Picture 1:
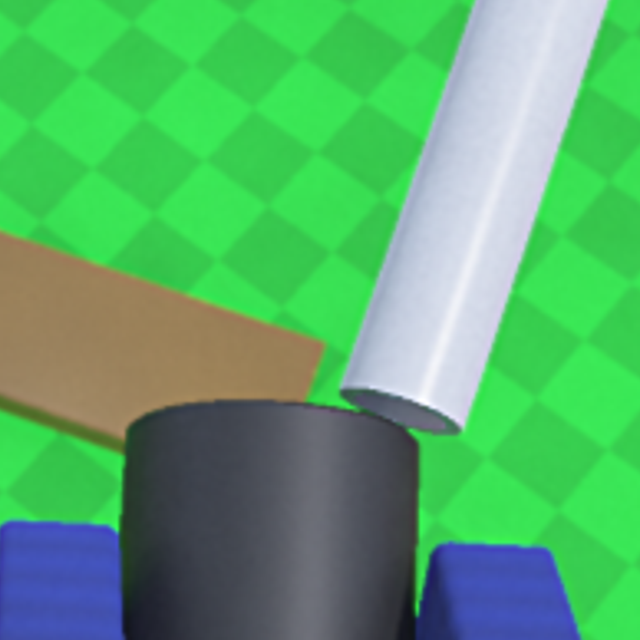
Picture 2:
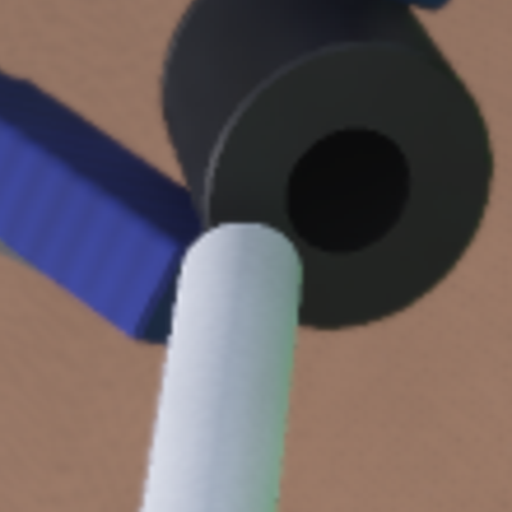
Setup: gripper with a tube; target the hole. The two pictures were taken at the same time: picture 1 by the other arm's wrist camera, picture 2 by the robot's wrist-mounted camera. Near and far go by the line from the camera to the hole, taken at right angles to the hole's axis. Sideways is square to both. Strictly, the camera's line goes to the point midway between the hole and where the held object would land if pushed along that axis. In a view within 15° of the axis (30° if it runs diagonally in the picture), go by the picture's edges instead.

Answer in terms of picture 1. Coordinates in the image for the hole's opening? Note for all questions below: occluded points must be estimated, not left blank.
(271, 436)
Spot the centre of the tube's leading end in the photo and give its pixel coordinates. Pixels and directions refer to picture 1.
(399, 411)
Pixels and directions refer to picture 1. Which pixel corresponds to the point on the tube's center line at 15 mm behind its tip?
(470, 205)
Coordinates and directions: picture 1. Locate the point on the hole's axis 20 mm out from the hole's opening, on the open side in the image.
(285, 161)
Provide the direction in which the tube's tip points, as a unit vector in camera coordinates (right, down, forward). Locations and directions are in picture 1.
[-0.35, 0.92, -0.16]
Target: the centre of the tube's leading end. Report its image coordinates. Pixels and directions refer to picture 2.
(241, 276)
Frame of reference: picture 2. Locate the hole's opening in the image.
(347, 191)
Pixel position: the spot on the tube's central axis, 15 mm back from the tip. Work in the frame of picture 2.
(224, 398)
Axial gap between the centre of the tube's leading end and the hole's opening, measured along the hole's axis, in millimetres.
1.3 mm
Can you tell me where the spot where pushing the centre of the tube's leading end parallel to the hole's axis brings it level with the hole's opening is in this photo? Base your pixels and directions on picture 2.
(238, 270)
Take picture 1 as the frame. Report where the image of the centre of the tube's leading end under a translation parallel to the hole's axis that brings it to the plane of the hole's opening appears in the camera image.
(399, 431)
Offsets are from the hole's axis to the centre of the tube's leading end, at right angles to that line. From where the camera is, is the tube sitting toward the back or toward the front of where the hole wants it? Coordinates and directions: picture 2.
back
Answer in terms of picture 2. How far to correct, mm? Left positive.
-8.7 mm
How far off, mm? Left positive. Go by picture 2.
8.7 mm
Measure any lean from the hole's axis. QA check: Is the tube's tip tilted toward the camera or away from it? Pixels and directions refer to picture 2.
The tip is tilted 6° toward the camera.
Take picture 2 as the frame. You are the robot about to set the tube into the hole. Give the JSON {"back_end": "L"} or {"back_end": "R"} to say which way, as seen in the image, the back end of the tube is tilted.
{"back_end": "L"}
